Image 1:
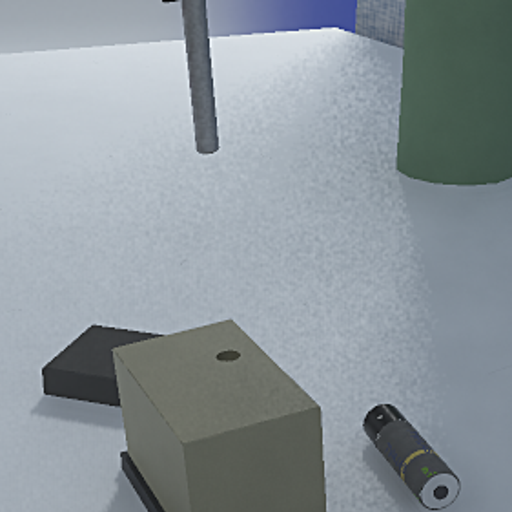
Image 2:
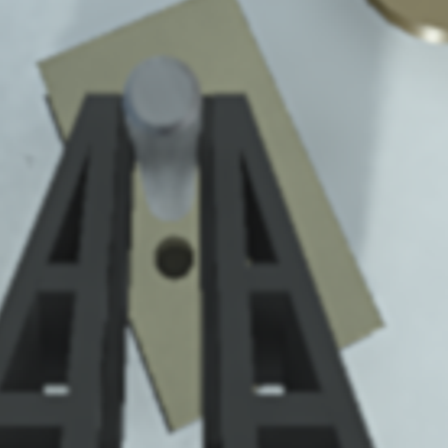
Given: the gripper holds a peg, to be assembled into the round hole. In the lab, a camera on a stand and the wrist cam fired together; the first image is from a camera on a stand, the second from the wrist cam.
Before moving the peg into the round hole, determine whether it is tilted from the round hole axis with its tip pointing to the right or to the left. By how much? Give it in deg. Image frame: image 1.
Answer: 0°
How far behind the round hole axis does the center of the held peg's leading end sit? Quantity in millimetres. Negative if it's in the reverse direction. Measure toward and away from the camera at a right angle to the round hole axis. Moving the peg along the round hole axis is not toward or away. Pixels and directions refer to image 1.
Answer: -3.6
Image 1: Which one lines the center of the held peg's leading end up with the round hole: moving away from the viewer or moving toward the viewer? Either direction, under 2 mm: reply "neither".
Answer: Away
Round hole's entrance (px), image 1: (228, 355)
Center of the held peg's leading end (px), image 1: (208, 151)
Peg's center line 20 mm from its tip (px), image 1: (200, 79)
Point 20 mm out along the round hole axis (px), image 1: (222, 297)
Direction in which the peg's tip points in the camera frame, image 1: [0.11, 0.86, 0.50]
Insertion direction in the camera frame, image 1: [0.11, 0.86, 0.50]
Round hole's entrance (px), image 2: (174, 257)
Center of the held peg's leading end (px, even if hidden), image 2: (170, 196)
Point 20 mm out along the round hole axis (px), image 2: (173, 249)
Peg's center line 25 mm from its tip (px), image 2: (168, 172)
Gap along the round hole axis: 66.1 mm
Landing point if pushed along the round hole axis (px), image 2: (173, 237)
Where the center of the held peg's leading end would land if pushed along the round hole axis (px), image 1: (228, 361)
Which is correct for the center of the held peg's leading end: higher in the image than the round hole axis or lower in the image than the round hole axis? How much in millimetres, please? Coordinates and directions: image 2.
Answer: 3.6 mm higher
